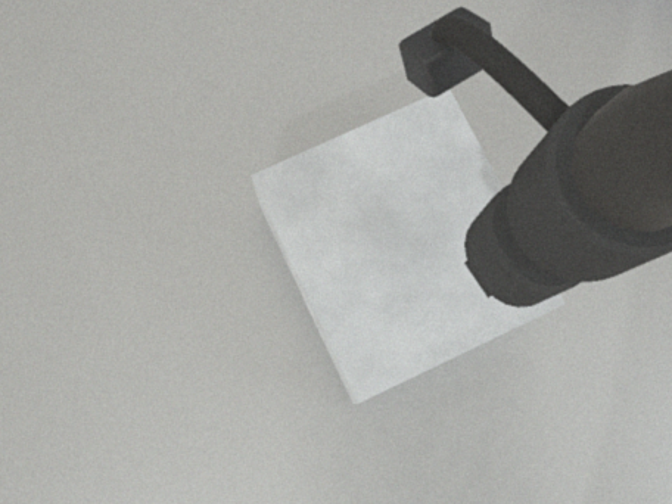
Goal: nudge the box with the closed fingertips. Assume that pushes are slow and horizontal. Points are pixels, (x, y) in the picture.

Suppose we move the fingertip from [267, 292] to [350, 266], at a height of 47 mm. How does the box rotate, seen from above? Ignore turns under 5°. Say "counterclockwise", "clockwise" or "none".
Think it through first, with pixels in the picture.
In the picture, it goes mostly right.
The center of mass is at [399, 250].
The push's line passes through the center of mass.
Pushing right, through the center of mass, slides it with almost no turn.
Answer: none
